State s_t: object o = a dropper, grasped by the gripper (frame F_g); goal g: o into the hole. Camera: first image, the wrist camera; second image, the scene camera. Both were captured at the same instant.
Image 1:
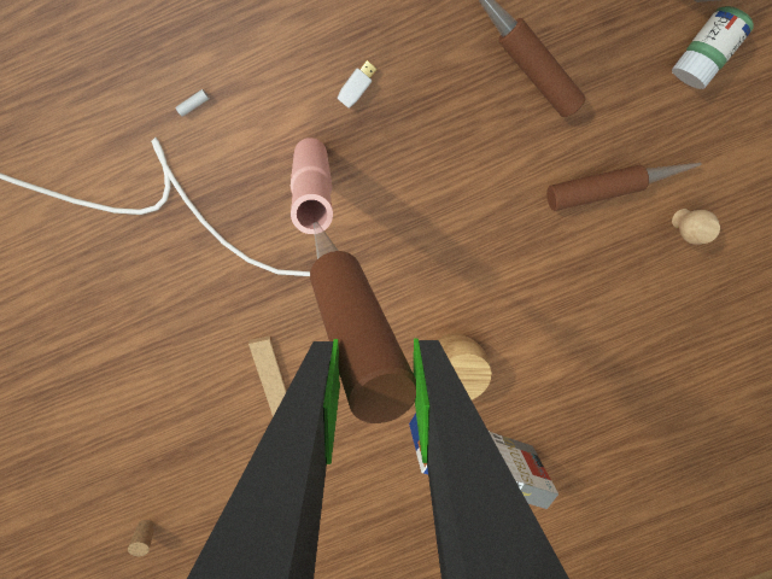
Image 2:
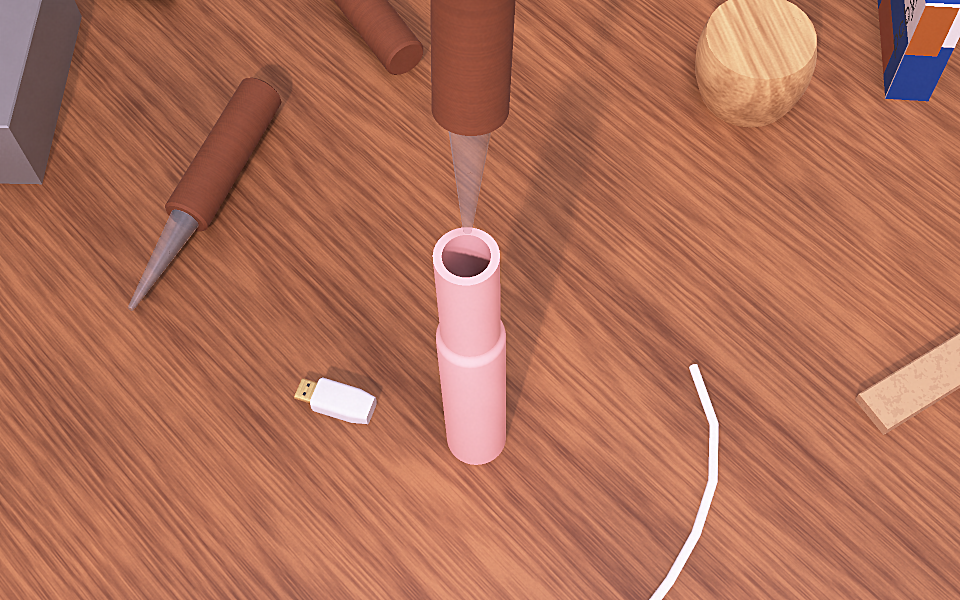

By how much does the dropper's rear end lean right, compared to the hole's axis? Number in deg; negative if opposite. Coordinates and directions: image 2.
3

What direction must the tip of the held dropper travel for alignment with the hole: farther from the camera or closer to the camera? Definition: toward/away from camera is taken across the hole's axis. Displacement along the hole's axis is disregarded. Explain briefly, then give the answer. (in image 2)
Image 2: tip at [467, 230], hole at [466, 256]
Image 1: tip at [316, 224], hole at [311, 214]
Let g be the gap along the axis, d the offset away from image 2's camera, and s the offset to the right in image 2
s ≈ 0.7 mm
In image 2 it looks 6.5 mm out along the axis: 0.5 g + 0.86 d = 6.5
In image 1 it looks 1.6 mm across the axis (right is positive): 0.96 d - 0.28 s = 1.6
Solving: g = 9.8 mm, d = 1.9 mm
Answer: Closer

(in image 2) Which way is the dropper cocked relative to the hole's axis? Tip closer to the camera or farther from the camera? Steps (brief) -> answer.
If it were straight, the dropper would be seen about 31° from end-on
It's seen about 41° from end-on
Its rear end leans 41 - 31 = 10° farther from the camera, so its tip points closer to the camera
Answer: Closer
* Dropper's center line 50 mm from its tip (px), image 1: [339, 284]
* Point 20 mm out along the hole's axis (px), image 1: [312, 229]
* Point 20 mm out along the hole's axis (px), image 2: [464, 215]
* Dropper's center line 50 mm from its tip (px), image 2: [470, 85]
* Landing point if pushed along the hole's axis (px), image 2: [468, 249]
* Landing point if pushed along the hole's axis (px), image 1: [315, 217]

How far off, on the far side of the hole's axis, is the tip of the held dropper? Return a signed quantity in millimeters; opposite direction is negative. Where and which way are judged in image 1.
1.2
